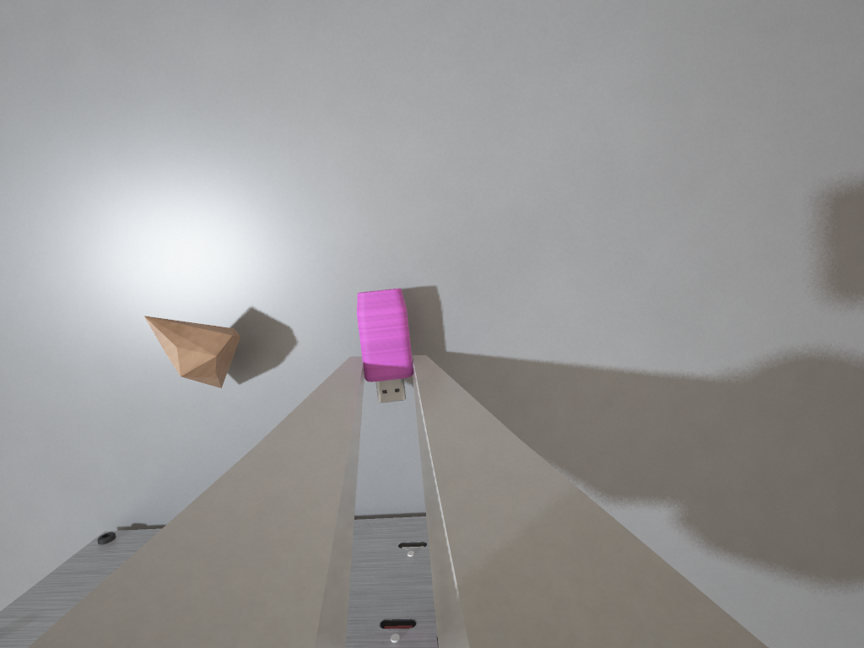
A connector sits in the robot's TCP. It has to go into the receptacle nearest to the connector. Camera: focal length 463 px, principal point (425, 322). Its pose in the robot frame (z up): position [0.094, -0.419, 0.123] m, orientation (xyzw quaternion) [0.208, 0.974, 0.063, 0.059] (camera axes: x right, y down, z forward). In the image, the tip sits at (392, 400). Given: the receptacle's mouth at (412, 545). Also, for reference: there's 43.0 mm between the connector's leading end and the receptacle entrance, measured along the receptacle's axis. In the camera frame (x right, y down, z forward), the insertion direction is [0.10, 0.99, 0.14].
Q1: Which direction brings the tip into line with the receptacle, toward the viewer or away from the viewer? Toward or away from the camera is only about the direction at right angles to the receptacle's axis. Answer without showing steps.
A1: toward

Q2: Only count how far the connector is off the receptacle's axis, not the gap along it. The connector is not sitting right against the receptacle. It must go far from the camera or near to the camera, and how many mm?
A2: Near to the camera, by 5 mm.

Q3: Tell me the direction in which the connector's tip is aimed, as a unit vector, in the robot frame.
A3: [0.32, 0.95, 0.00]

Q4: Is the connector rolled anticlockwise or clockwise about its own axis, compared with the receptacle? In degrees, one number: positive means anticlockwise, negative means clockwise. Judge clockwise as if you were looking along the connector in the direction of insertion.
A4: 9

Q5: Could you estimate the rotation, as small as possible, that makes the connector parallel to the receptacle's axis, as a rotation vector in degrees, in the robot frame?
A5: [0, 0, 0]

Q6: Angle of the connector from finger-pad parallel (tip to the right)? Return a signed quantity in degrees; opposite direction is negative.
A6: 6

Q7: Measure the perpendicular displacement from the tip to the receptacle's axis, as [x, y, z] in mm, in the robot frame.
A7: [-2.0, 0.7, 5.2]

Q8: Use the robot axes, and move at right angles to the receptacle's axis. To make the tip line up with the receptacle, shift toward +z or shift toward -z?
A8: +z

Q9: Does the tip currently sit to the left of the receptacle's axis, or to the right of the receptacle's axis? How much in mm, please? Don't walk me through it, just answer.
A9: 1 mm left

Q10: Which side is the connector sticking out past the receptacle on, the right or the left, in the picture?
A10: left

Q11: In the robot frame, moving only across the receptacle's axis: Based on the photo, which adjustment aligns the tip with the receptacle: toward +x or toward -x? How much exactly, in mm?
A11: 2 mm -x

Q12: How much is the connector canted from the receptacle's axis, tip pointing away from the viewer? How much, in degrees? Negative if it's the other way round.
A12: 0
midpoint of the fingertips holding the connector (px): (388, 362)
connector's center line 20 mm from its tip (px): (384, 334)
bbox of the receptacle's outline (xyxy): [398, 541, 427, 548]
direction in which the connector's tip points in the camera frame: [0.10, 0.99, 0.14]
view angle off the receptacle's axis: 57°
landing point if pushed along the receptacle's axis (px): (407, 534)
